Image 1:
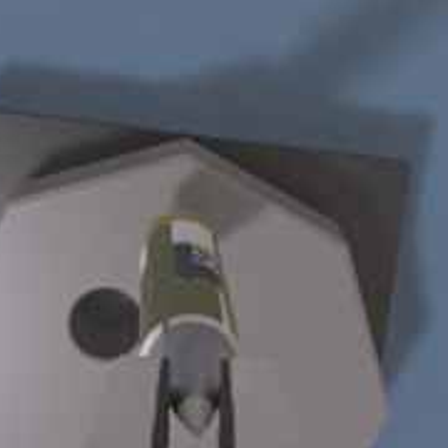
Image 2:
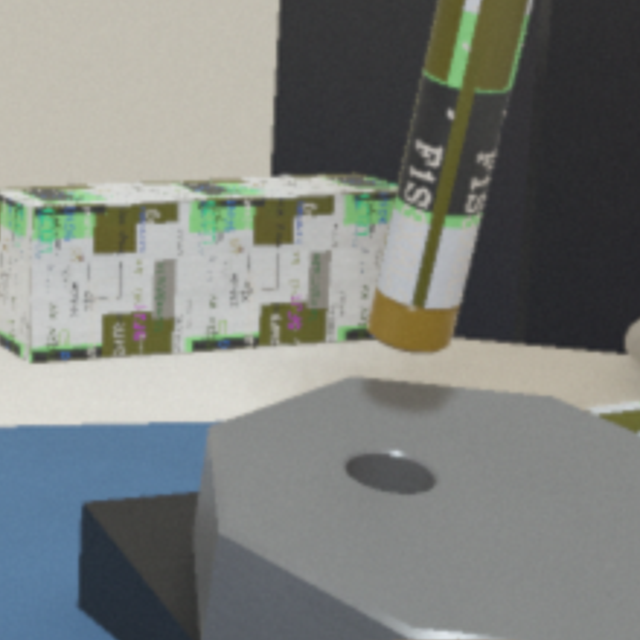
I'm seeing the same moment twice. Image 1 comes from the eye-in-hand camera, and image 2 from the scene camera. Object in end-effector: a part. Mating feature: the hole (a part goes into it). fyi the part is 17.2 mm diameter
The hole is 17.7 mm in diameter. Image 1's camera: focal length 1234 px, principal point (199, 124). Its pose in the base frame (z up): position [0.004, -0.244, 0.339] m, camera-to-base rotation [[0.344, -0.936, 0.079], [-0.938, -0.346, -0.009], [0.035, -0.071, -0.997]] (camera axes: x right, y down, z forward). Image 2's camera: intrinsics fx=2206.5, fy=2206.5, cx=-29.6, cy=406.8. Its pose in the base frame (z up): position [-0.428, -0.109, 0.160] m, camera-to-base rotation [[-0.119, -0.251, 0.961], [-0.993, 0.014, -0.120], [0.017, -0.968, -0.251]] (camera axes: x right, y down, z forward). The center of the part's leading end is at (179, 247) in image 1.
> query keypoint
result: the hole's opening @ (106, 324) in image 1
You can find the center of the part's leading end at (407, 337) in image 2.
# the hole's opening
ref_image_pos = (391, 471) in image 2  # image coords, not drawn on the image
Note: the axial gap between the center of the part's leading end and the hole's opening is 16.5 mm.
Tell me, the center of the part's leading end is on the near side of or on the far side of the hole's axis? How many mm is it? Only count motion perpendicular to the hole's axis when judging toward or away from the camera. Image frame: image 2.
far side, 28.9 mm
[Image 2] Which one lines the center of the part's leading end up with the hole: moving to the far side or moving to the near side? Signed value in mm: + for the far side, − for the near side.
-28.9
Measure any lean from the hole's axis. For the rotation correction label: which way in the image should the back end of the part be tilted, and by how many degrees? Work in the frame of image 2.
Left, 2°
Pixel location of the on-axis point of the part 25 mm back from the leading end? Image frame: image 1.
(182, 277)
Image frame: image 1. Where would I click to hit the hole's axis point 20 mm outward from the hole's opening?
(100, 350)
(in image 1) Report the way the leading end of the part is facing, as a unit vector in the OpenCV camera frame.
[-0.04, -0.15, 0.99]
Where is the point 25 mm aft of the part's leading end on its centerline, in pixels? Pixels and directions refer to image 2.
(433, 224)
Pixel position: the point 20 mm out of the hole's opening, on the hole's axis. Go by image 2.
(408, 378)
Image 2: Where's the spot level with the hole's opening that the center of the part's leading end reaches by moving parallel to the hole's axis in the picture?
(394, 410)
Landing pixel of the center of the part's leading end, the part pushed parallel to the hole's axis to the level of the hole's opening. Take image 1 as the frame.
(180, 231)
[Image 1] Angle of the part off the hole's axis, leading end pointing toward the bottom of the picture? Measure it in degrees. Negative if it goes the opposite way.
-1
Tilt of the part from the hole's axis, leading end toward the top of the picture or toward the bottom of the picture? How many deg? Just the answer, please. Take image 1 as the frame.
up, 1°
